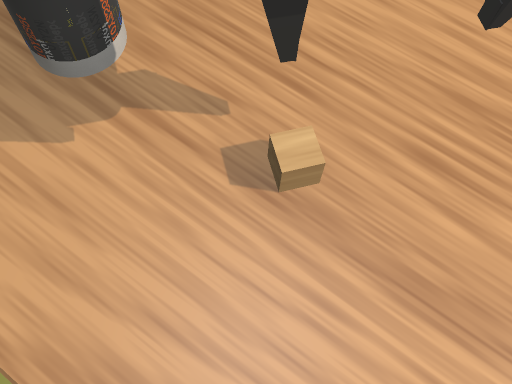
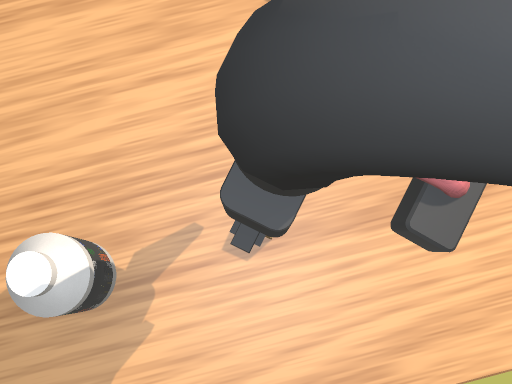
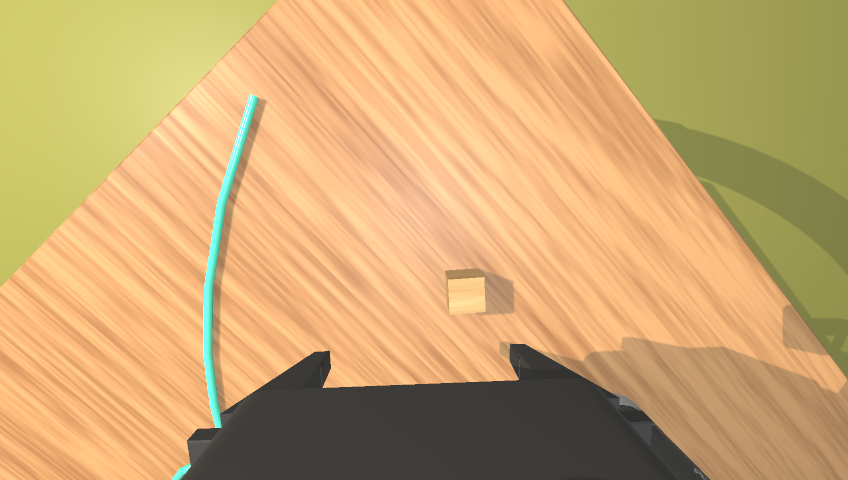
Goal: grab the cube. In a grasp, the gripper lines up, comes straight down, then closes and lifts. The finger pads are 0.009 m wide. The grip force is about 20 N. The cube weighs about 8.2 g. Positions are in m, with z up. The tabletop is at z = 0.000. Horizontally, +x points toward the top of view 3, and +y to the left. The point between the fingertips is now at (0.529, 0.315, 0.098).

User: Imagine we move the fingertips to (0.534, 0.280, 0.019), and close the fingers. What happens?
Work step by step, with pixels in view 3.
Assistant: Open fingertips: (410, 292) and (530, 288)
Their height above the table: 0.019 m
Way in: clear.
The fingers overlap it by 0.005 m from their tips.
Width at the pads: 0.023 m
Once gripped, the pads press on it head-on.
Weight: about 8.2 g
Center of mass: (464, 290), 0.002 m horizontally from the middle of where it's gripped
The pads can hold that.
Answer: It's held firmly, and lifts cleanly.

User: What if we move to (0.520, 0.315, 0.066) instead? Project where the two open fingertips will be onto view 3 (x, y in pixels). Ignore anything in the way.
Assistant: (345, 344) and (493, 339)

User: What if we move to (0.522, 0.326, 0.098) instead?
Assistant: (307, 373) and (485, 366)

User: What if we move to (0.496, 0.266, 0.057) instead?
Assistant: (434, 376) and (571, 370)

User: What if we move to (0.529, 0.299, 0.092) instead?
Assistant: (367, 351) and (539, 345)
